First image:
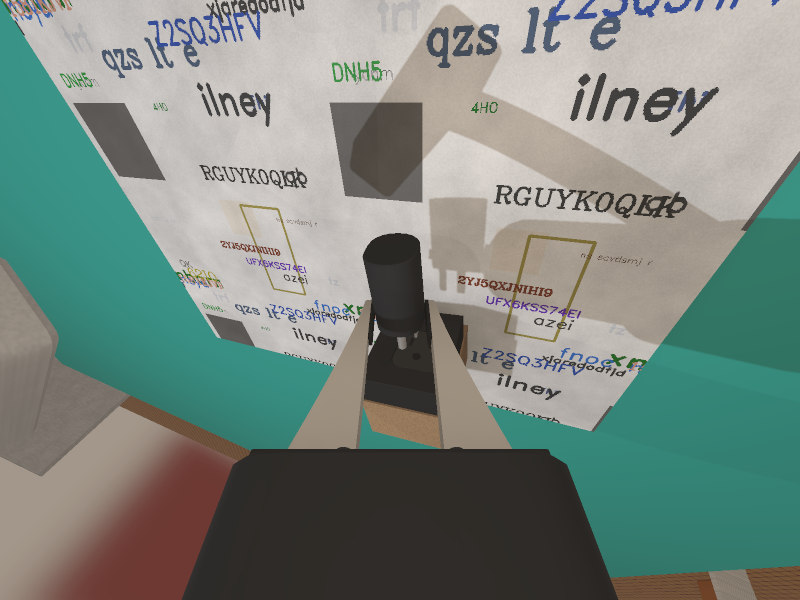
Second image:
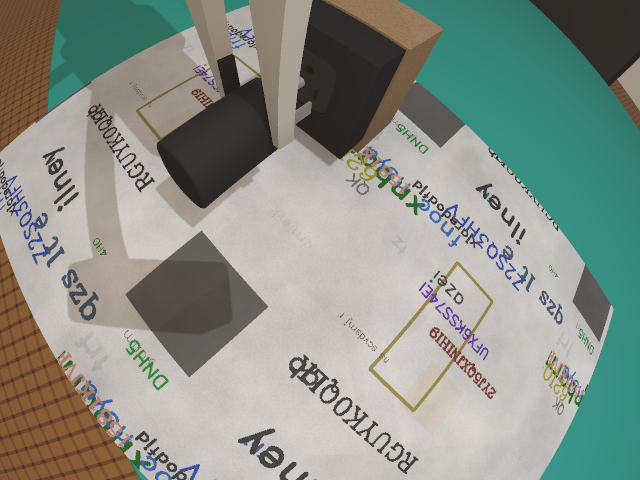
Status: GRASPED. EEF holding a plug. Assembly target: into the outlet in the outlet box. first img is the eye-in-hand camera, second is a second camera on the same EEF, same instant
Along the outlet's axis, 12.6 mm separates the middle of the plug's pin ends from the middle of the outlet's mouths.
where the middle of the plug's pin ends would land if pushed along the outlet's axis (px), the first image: (407,353)
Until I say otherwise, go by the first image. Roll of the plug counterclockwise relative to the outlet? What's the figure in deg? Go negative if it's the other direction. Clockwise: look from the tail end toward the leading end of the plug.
6
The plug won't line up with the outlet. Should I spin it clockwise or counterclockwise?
Spin it 6° clockwise.
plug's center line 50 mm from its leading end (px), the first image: (394,269)
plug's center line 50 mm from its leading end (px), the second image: (206,156)
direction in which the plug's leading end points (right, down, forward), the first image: [0.11, 0.77, 0.63]
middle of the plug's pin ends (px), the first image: (404,339)
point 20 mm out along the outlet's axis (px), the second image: (276,99)
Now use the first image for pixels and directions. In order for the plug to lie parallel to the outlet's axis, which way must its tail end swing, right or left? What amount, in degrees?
left, 1°
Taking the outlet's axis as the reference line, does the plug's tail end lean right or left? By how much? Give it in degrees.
right, 1°
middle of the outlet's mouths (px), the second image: (307,79)
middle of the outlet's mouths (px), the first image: (419,349)
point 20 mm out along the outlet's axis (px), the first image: (415,326)
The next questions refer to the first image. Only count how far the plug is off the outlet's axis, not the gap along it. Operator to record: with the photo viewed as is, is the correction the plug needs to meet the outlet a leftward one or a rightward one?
Rightward
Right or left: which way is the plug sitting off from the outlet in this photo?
left
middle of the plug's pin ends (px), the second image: (300,91)
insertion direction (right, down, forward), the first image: [0.13, 0.77, 0.63]
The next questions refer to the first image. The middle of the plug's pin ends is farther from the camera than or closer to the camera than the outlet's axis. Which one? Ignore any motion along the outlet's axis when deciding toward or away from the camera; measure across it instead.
closer
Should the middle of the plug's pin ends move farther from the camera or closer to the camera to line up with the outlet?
farther
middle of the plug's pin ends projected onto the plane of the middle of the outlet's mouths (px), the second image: (319,79)
